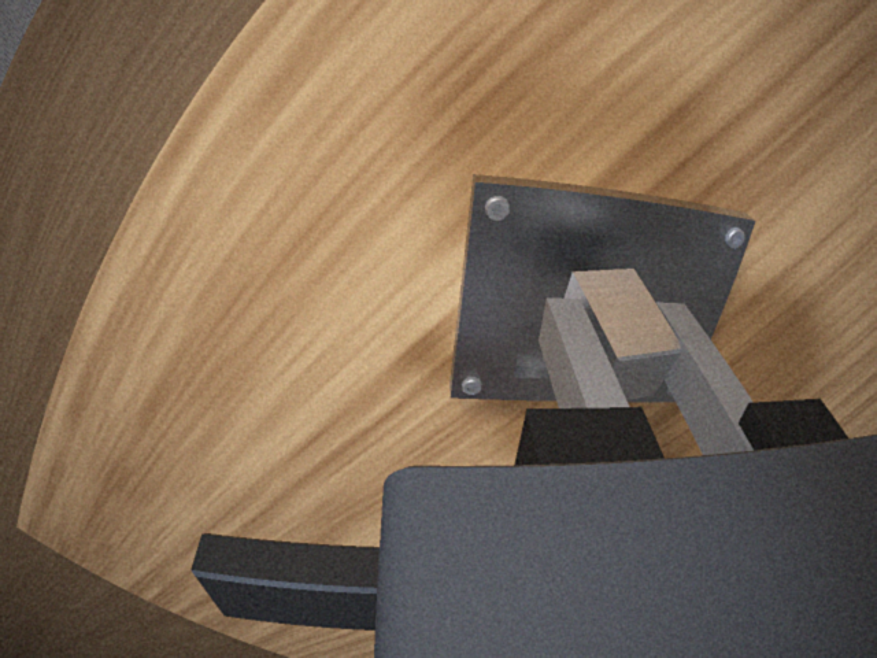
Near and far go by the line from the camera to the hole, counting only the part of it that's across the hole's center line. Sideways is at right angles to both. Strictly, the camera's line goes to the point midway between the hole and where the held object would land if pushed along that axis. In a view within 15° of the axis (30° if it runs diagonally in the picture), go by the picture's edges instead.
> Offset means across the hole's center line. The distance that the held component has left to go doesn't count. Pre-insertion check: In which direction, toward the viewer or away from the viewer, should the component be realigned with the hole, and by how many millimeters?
Away from the viewer, 20.0 mm
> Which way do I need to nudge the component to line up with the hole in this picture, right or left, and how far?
Left, 14.9 mm
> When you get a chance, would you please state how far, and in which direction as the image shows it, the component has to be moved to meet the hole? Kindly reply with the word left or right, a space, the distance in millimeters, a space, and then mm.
left 14.9 mm
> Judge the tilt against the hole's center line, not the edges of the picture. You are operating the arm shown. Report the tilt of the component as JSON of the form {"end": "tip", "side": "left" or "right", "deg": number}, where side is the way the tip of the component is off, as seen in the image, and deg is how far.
{"end": "tip", "side": "left", "deg": 2}
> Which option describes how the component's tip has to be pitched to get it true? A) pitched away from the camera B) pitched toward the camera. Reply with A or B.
A
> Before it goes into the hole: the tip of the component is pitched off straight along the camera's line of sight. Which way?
Toward the lens
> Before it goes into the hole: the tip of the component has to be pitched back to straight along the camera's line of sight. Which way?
Away from the lens
